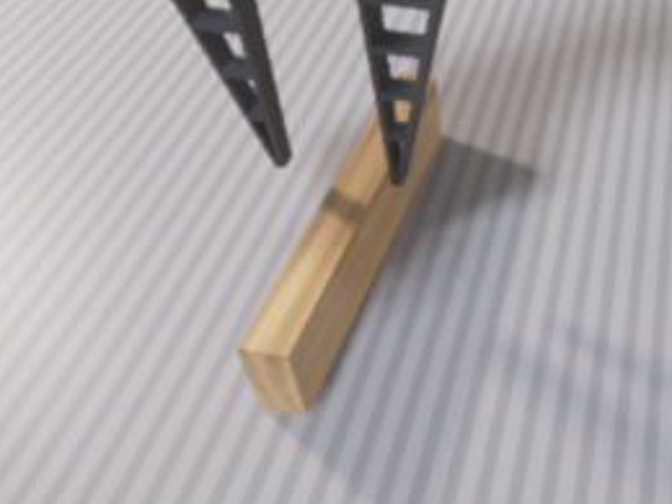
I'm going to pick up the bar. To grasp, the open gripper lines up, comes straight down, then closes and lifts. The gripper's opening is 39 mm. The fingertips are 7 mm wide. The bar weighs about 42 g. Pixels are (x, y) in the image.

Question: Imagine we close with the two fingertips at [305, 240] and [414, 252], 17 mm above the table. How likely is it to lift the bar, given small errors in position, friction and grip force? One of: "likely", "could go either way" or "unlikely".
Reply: likely
